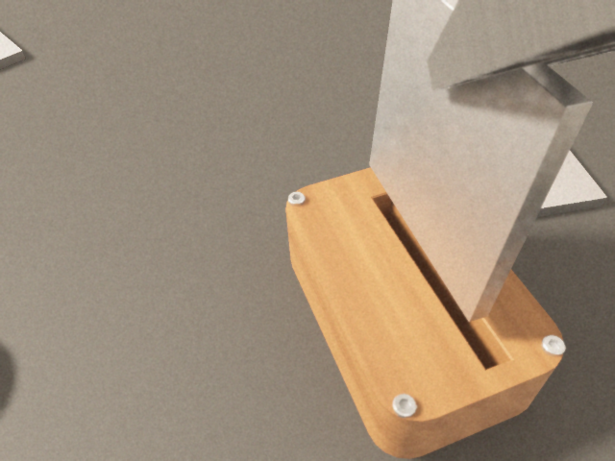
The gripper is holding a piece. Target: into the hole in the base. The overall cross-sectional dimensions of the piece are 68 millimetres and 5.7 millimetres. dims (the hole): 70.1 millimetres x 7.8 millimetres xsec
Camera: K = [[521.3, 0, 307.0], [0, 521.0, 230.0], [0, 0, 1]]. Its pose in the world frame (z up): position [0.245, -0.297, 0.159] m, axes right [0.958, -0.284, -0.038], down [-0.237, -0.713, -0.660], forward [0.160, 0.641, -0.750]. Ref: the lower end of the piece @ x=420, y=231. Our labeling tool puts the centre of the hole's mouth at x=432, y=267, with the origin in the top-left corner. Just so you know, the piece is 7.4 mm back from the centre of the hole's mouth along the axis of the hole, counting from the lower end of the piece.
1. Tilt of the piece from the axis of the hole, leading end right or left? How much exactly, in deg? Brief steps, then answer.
Leading end at x=420, y=231
50 mm back along its center line: x=458, y=89
If it were straight, that would be at x=446, y=93
The difference has a component of 10.7 px right
At about 4.28 px/mm, that's 10.7 / 4.28 = 2.5 mm
Its back end leans asin(2.5 / 50) = 3° that way, so its leading end points left
Answer: left, 3 deg
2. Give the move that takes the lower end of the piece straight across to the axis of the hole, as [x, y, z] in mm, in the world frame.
[0.9, -9.3, 0.0]
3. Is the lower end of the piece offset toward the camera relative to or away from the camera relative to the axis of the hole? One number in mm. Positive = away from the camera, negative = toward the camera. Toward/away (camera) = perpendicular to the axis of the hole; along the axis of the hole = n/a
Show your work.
Leading end at x=420, y=231, hole at x=432, y=267
Gap along the axis ≈ 7.4 mm
Pushed straight in, it lands at x=417, y=246
Its miss has a component of 17.6 px away from the camera
Scale that way ≈ 2.44 px/mm
Offset = 17.6 / 2.44 = 7.2 mm
Answer: 7.2
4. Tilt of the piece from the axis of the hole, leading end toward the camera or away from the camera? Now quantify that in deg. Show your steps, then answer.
If it were straight, the piece would be seen about 42° from end-on
It's seen about 45° from end-on
Its back end leans 45 - 42 = 3° away from the camera, so its leading end points toward the camera
Answer: toward, 3 deg
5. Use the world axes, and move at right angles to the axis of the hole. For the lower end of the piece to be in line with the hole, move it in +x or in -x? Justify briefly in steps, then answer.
Move right ≈ 5.9 mm, along [0.83, -0.56, 0.00]
Move away from the camera ≈ -7.2 mm, along [0.56, 0.83, 0.00]
x: 5.9 × 0.83 + -7.2 × 0.56 = 0.9 mm
Answer: +x
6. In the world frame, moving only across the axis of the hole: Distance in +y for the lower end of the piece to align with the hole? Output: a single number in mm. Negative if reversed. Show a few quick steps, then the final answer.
Move right ≈ 5.9 mm, along [0.83, -0.56, 0.00]
Move away from the camera ≈ -7.2 mm, along [0.56, 0.83, 0.00]
y: 5.9 × -0.56 + -7.2 × 0.83 = -9.3 mm
Answer: -9.3
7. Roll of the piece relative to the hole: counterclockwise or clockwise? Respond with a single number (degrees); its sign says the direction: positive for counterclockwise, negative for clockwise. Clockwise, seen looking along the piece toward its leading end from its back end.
-2
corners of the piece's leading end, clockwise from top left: x=369, y=165, x=383, y=162, x=487, y=317, x=468, y=322
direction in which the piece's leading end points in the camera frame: [-0.02, 0.68, 0.73]
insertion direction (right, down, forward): [0.04, 0.66, 0.75]
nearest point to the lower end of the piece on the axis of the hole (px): x=436, y=252
